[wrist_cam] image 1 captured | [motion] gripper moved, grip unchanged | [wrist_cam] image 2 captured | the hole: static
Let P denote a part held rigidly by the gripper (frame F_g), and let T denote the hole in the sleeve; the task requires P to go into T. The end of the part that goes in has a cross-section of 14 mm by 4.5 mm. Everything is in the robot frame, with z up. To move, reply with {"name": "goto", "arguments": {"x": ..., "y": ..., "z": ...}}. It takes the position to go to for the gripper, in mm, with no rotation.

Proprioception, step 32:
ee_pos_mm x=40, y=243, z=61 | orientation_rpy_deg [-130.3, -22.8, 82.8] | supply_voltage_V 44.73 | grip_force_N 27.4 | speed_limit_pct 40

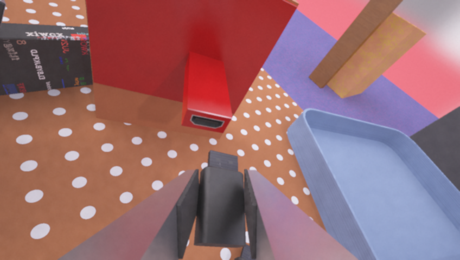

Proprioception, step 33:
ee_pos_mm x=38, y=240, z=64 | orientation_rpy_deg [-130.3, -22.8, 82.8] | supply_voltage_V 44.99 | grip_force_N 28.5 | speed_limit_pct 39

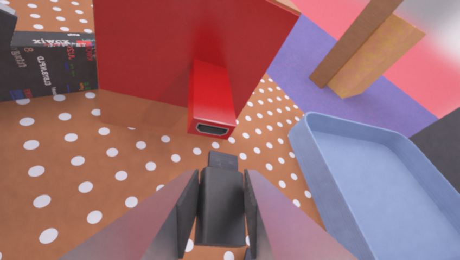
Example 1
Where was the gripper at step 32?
x=40, y=243, z=61

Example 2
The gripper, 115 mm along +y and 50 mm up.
{"name": "goto", "arguments": {"x": 38, "y": 355, "z": 114}}
